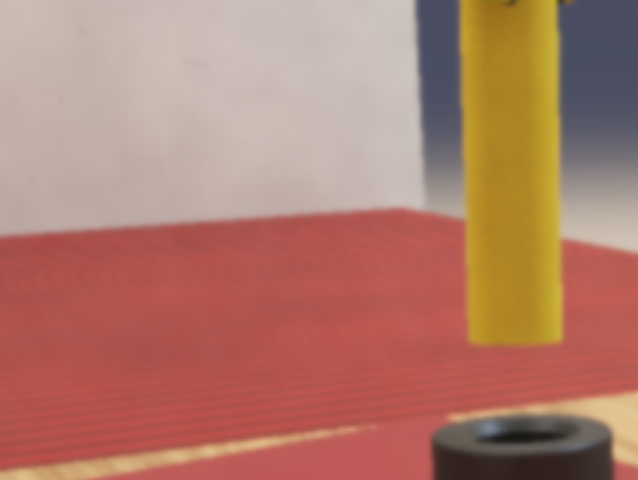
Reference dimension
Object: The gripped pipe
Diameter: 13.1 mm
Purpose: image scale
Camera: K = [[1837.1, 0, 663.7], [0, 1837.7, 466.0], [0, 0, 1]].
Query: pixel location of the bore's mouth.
(522, 431)
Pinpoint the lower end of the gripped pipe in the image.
(515, 339)
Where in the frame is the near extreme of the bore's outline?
(522, 442)
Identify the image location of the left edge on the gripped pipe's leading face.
(468, 340)
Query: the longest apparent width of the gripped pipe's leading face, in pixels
93 px
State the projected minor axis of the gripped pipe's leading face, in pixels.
11 px
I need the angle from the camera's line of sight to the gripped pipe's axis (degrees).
83°
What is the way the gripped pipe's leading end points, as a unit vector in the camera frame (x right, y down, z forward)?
[0.01, 0.98, 0.19]
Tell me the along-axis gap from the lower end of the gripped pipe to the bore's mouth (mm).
13.4 mm
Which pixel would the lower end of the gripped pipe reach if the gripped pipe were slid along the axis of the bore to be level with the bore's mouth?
(518, 432)
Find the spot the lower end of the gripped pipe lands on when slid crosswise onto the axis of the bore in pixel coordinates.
(518, 338)
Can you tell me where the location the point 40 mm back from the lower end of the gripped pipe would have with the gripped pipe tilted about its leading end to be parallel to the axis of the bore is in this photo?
(504, 48)
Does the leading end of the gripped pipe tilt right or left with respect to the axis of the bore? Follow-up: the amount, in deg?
Left, 1°
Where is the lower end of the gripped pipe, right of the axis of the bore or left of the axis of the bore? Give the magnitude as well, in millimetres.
Left, 0.4 mm
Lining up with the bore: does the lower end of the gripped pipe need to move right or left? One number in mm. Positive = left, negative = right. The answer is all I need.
-0.4
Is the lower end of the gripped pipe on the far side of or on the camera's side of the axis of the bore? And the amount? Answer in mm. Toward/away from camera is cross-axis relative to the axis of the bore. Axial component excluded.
Camera's side, 0.7 mm
